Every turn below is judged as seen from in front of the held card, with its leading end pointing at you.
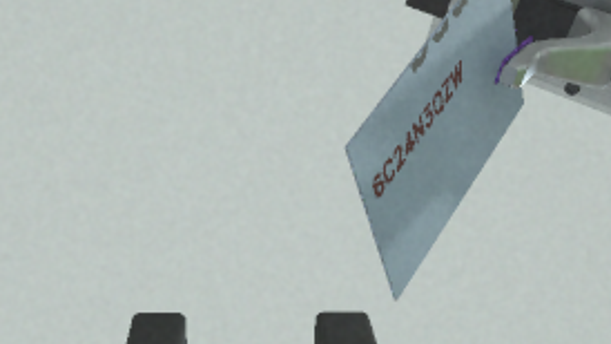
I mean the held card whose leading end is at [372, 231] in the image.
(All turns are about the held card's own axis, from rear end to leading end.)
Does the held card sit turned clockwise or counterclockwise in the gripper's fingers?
Counterclockwise

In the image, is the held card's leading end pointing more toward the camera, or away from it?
Toward
